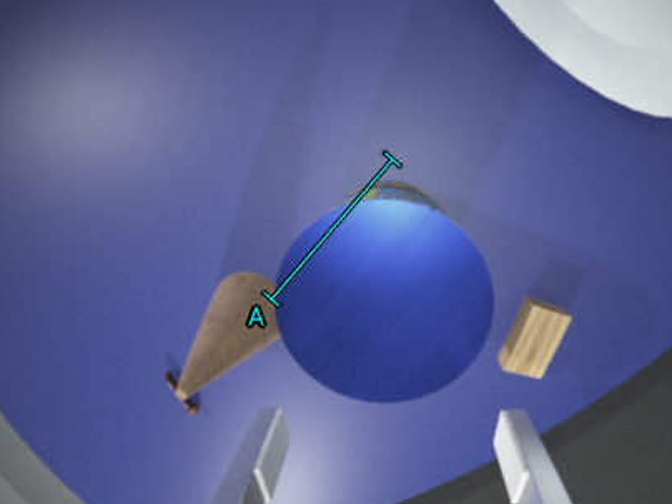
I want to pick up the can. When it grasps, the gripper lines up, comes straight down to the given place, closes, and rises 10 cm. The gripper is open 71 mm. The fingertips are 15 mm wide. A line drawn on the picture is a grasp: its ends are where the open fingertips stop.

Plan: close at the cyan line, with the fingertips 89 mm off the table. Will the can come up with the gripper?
No
